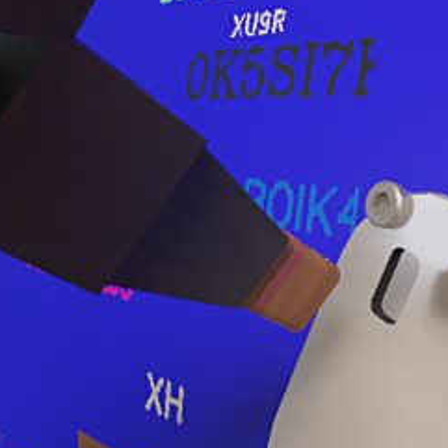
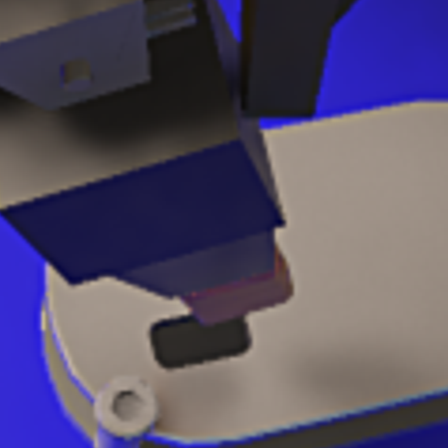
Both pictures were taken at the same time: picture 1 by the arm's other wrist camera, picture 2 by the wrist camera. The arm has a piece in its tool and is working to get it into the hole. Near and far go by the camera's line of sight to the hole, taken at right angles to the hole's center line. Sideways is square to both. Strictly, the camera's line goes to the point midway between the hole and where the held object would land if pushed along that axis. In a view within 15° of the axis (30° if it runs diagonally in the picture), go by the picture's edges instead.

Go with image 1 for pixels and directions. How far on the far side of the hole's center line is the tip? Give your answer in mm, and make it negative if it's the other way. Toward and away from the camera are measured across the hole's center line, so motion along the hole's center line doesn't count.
1.9
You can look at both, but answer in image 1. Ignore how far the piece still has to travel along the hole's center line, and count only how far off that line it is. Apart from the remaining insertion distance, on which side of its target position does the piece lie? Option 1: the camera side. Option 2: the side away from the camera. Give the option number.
2
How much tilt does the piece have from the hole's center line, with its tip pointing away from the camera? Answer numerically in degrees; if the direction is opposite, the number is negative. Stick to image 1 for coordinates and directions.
10
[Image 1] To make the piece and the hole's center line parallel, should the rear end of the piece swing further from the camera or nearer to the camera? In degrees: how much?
10° further
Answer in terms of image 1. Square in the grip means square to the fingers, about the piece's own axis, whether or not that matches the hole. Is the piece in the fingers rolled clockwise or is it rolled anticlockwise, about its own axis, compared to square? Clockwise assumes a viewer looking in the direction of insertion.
anticlockwise
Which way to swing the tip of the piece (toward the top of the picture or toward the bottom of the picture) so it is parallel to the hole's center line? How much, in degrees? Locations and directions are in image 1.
17° up
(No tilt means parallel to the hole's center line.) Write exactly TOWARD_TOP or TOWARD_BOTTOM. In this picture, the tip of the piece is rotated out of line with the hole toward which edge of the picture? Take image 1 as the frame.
TOWARD_BOTTOM
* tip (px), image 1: (310, 295)
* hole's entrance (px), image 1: (394, 286)
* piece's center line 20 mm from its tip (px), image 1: (214, 240)
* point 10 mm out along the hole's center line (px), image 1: (348, 284)
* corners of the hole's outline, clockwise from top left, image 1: (395, 242), (423, 261), (394, 329), (367, 309)
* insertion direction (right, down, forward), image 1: [0.59, 0.11, 0.80]
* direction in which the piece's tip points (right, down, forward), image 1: [0.42, 0.40, 0.81]
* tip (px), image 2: (242, 291)
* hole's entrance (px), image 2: (200, 337)
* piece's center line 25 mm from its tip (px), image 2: (187, 210)
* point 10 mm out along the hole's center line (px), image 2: (212, 305)
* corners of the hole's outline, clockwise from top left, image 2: (145, 322), (242, 302), (256, 352), (158, 372)
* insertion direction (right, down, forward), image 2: [-0.06, 0.51, 0.86]
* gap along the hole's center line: 15.3 mm
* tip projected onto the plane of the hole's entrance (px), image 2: (222, 342)
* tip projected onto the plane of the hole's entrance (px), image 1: (384, 295)
